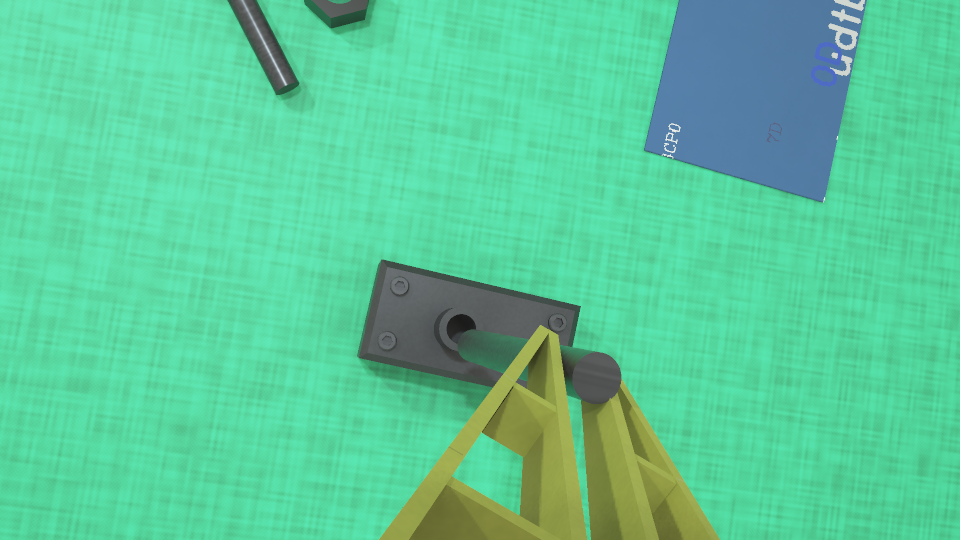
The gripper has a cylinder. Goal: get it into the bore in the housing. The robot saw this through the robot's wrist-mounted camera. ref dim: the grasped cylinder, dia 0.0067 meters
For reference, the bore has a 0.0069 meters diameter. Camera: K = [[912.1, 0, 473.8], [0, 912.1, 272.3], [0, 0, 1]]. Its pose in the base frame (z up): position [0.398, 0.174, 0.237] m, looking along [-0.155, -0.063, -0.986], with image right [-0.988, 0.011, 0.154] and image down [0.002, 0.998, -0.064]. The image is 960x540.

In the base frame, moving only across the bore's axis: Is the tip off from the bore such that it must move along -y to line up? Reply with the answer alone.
Yes
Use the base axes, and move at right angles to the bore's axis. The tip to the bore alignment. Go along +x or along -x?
-x
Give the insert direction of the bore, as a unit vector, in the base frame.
[0.00, 0.00, -1.00]
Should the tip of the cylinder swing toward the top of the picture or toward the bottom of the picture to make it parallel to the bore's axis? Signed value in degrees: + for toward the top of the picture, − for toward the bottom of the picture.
-2
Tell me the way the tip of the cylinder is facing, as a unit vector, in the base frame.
[0.07, -0.04, -1.00]
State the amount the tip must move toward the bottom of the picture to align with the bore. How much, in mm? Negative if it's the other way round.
-3.5
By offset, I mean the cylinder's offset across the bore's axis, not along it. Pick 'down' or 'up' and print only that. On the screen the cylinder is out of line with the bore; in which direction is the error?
down
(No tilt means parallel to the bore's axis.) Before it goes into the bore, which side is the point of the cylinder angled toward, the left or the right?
It's angled toward the left.
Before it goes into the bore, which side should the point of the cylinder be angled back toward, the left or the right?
It should be angled back toward the right.
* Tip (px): [473, 345]
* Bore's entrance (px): [461, 329]
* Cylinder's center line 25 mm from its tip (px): [504, 353]
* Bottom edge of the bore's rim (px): [461, 344]
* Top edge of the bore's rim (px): [461, 314]
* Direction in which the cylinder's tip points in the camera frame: [-0.22, 0.02, 0.98]
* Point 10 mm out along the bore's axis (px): [467, 328]
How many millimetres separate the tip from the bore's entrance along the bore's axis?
Can't tell exactly from nearly end-on: roughly 16 to 38 mm. A side view would help.
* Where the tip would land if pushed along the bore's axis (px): [458, 344]
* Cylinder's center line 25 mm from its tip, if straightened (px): [494, 347]
